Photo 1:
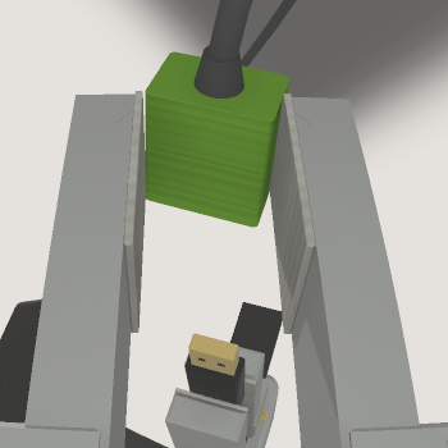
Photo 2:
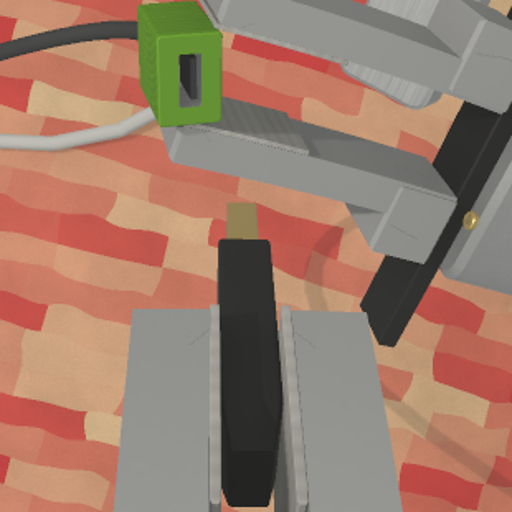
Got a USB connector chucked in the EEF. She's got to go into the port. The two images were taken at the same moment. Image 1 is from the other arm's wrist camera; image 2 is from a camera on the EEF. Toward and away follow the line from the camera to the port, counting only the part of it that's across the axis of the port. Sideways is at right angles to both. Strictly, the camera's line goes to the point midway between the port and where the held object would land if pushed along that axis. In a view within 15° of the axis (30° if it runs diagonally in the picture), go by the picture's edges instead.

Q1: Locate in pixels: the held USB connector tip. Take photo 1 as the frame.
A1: (213, 346)

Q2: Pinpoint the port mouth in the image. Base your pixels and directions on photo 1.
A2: (210, 190)

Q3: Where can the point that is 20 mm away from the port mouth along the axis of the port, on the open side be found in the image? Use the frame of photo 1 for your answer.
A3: (204, 260)

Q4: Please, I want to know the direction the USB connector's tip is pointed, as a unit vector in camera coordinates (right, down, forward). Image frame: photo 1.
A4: [-0.11, -0.52, -0.85]

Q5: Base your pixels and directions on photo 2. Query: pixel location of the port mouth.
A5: (190, 80)

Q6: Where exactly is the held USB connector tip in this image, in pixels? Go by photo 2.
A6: (240, 233)

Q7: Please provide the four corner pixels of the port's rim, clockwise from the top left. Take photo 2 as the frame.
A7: (178, 54), (201, 53), (201, 106), (179, 108)

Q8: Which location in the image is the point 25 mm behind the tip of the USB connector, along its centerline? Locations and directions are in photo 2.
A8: (244, 335)

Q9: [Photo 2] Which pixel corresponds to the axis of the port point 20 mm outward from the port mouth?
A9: (213, 118)

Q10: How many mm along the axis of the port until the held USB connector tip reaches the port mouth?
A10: 57 mm

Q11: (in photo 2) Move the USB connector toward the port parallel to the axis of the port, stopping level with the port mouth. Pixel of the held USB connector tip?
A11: (169, 97)

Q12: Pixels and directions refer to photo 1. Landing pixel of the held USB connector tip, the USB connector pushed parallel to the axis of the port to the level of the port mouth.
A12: (234, 179)

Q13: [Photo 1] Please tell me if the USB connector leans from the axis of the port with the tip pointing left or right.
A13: left

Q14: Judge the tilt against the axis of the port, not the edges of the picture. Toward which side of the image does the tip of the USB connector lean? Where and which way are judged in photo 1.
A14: Left

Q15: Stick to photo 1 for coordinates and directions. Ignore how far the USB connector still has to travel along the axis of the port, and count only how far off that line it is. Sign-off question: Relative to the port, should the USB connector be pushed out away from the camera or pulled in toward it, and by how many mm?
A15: In toward the camera, 4 mm

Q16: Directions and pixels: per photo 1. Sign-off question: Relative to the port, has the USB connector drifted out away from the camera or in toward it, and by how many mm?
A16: Out away from the camera, 4 mm

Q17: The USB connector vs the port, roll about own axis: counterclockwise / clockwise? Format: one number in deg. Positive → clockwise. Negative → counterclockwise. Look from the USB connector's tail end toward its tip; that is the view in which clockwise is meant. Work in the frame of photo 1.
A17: 0

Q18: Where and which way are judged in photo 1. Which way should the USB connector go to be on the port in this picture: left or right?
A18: left

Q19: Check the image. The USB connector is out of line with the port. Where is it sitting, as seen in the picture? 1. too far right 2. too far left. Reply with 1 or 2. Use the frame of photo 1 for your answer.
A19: 1

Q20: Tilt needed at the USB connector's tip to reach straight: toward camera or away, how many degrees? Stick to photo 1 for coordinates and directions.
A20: Away, 13°

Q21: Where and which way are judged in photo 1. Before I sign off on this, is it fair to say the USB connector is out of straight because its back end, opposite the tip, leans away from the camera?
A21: Yes
